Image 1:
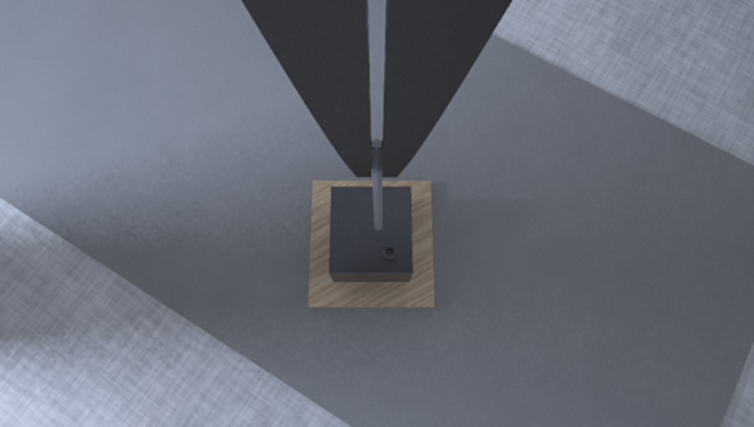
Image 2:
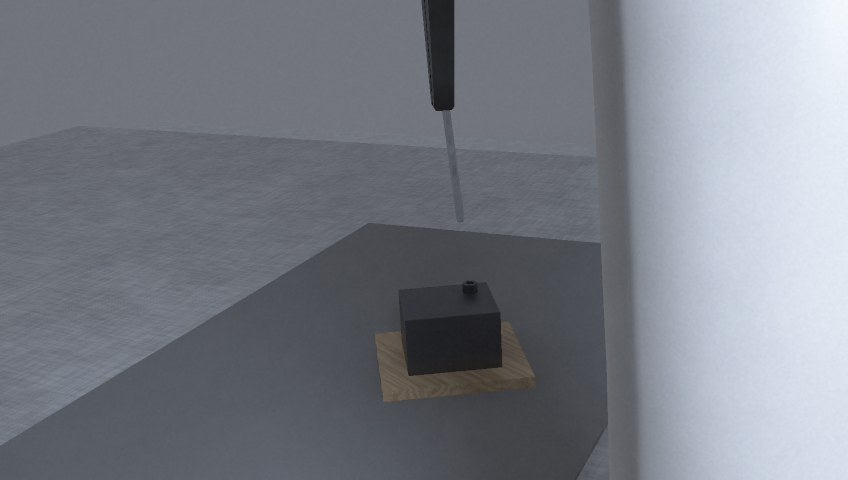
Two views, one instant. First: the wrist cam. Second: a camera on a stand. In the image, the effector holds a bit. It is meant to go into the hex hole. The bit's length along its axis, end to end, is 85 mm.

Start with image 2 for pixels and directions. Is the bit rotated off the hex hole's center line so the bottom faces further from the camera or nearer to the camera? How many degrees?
1° further
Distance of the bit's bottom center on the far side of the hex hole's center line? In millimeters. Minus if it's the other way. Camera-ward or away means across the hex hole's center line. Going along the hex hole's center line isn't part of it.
-7.1
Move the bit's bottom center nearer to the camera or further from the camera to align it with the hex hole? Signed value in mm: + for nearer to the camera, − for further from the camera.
-7.1
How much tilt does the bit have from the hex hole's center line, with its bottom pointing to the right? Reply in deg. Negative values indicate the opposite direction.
5
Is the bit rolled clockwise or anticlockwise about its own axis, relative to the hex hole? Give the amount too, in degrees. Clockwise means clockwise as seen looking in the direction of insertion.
Can't tell exactly from this view: somewhere between 12° clockwise and 19° anticlockwise. A closer look or another angle would help.
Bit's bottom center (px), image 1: (378, 226)
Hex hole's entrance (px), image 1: (389, 251)
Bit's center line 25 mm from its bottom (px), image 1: (377, 207)
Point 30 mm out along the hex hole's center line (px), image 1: (391, 239)
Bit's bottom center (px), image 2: (460, 221)
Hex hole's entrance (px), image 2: (469, 282)
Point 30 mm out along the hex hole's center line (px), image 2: (467, 233)
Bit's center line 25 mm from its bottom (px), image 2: (455, 178)
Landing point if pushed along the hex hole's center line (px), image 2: (463, 287)
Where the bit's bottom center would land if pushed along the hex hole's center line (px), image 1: (378, 243)
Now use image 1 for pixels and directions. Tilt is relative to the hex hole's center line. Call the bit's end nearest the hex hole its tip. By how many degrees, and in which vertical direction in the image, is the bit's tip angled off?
5° down
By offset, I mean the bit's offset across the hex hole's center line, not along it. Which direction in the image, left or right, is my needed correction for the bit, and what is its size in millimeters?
Right, 6.6 mm
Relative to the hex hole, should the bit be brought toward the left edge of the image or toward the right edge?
It should be brought toward the right edge.
